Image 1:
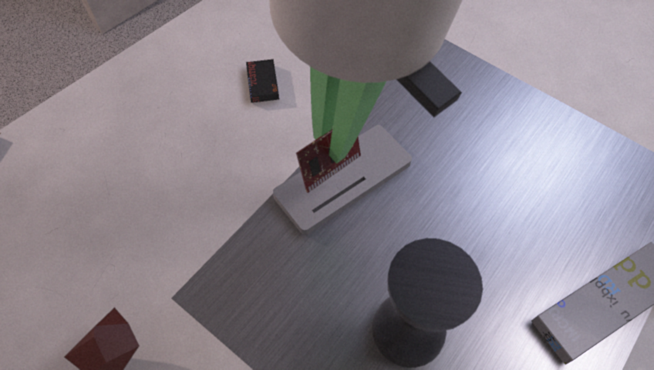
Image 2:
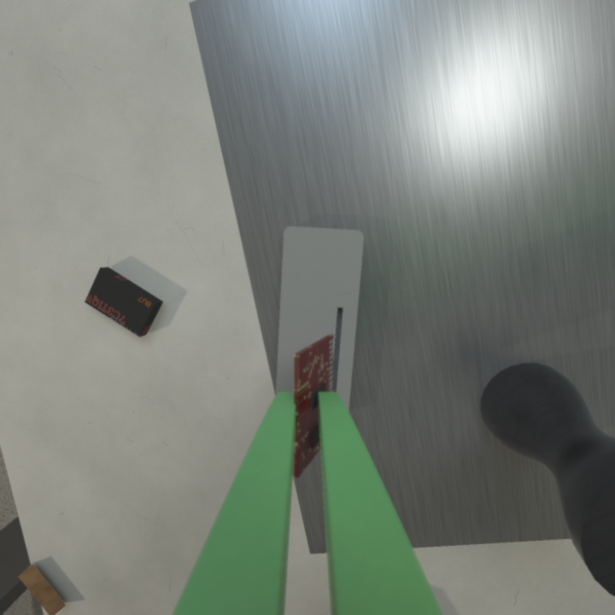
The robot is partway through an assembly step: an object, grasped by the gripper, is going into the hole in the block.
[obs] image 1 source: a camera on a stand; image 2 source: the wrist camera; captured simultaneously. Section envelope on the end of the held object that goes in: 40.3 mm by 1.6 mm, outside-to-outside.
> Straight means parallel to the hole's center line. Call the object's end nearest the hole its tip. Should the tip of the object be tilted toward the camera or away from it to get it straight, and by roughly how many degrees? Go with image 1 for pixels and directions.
Away from the camera, 12°
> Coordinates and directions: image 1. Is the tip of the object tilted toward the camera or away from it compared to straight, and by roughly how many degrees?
Toward the camera, 12°
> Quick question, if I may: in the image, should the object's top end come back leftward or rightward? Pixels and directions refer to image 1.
It should come back 10° rightward.
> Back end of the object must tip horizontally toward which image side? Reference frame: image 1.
Right
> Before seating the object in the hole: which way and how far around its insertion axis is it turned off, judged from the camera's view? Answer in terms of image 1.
counterclockwise 4°
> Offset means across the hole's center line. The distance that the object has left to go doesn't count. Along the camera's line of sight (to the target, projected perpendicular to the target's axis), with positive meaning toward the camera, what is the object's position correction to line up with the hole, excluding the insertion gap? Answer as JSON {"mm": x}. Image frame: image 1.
{"mm": -3}
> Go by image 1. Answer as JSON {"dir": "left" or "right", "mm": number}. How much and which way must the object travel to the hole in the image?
{"dir": "right", "mm": 4}
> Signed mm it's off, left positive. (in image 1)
4 mm
